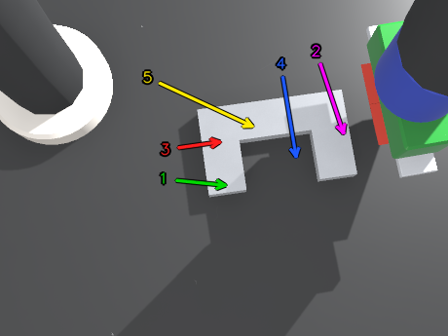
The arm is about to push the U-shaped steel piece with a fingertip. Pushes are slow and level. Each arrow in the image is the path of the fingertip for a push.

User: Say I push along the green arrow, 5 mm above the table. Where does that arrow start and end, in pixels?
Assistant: From [176, 180] to [224, 185]

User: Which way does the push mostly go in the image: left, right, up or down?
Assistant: right

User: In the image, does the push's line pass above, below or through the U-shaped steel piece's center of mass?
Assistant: Below it

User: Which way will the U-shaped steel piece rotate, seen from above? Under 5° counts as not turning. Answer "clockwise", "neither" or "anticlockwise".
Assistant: anticlockwise
